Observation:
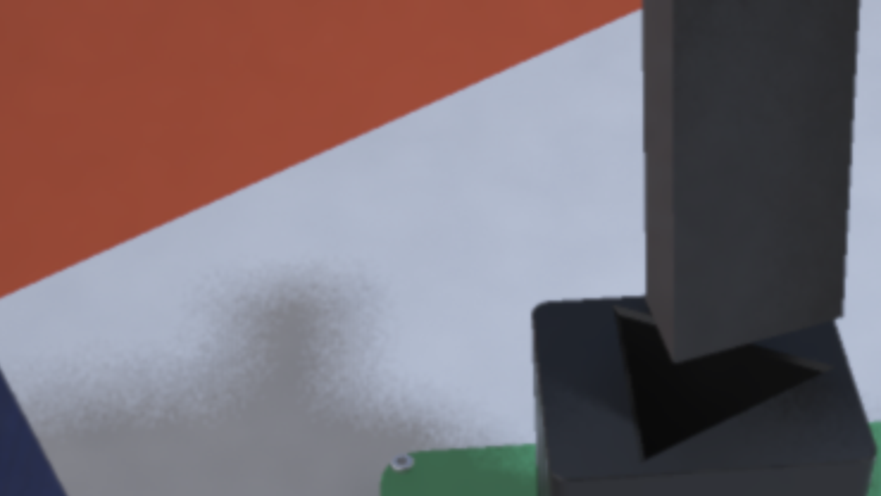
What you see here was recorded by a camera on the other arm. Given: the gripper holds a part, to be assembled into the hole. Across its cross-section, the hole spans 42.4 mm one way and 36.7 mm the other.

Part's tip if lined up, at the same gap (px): [698, 344]
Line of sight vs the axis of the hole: 51°

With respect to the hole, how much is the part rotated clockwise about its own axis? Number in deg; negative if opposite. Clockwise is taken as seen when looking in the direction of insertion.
0
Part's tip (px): [720, 325]
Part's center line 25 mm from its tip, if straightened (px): [731, 207]

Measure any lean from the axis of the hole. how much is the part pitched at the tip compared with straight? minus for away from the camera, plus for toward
+21°

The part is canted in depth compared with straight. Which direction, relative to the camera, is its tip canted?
Toward the camera
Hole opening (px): [695, 375]

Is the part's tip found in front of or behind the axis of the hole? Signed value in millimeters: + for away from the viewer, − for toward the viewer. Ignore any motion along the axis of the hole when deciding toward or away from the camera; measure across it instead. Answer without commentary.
6

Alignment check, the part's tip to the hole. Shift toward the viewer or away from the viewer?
Toward
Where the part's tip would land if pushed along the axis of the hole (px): [717, 356]
